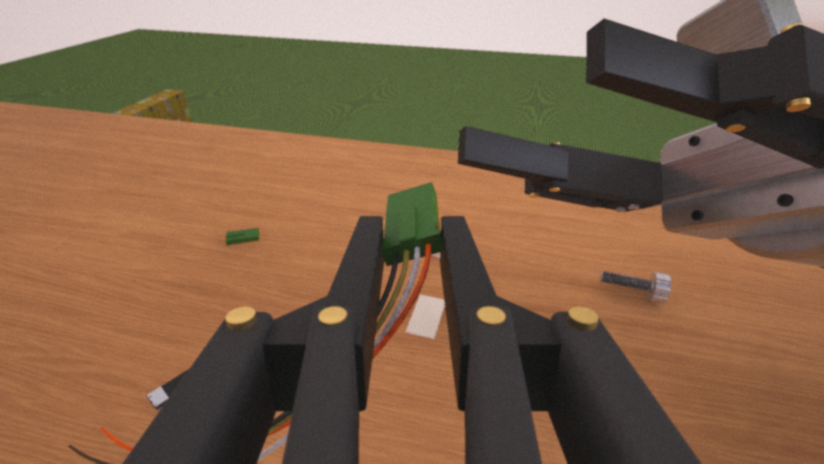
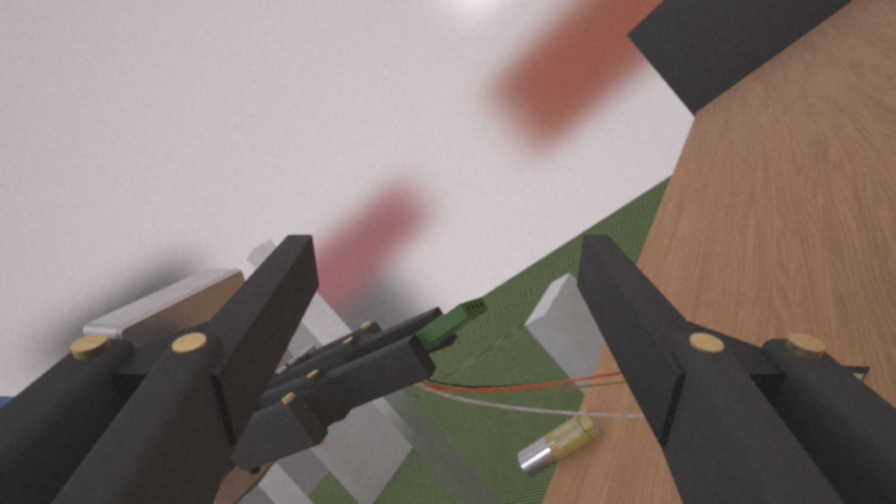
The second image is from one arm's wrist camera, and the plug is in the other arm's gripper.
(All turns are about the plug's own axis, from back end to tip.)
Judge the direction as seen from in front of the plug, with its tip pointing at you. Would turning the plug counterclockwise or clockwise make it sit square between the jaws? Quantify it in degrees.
18.8° counterclockwise
